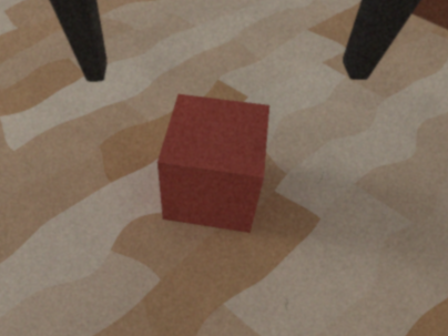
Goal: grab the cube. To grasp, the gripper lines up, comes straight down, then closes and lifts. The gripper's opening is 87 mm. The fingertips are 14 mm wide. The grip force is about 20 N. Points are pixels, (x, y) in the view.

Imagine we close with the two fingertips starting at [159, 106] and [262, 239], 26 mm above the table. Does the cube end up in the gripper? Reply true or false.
true
